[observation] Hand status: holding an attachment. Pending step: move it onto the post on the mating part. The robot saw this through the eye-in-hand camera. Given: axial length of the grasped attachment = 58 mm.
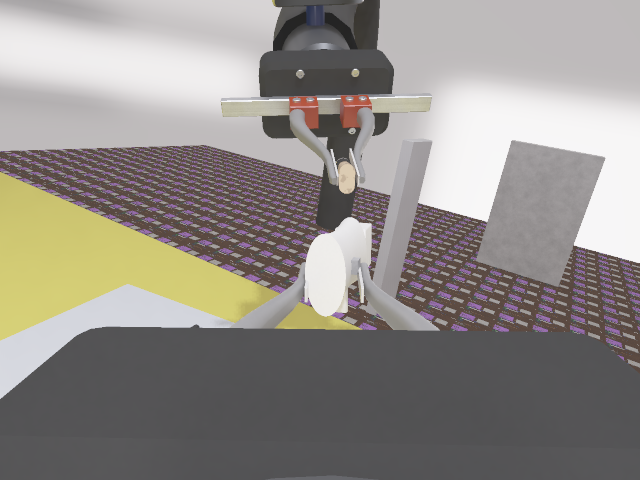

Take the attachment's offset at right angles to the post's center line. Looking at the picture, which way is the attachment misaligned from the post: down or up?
Down

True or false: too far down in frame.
True

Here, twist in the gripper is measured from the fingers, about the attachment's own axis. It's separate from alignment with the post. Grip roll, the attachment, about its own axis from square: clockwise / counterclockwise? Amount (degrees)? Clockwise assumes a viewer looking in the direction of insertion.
0 degrees

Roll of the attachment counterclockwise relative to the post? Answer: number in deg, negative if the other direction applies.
2

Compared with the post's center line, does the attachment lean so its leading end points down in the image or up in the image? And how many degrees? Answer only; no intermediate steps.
down, 1 degree

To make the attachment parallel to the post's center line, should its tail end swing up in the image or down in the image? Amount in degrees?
down, 1 degree
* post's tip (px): x=347, y=179
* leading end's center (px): x=357, y=243
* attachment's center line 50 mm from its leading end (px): x=330, y=270
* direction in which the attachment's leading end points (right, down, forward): [0.27, -0.18, 0.95]

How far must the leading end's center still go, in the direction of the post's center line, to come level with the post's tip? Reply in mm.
Can't tell exactly when looking along the axis: roughly 0 to 9 mm. A side view would settle it.
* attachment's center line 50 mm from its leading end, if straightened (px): x=364, y=273
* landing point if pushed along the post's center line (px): x=356, y=241
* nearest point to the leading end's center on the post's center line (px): x=347, y=179
